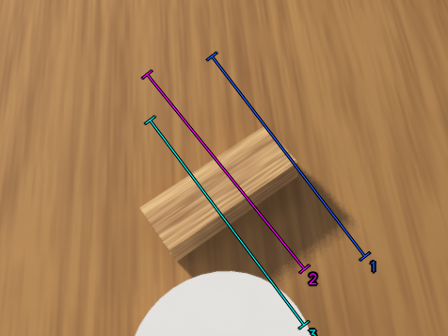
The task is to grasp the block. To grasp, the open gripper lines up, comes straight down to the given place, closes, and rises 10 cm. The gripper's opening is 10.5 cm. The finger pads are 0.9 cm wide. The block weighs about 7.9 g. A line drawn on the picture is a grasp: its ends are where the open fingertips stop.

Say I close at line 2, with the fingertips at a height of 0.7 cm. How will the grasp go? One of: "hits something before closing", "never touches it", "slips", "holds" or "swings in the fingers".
holds
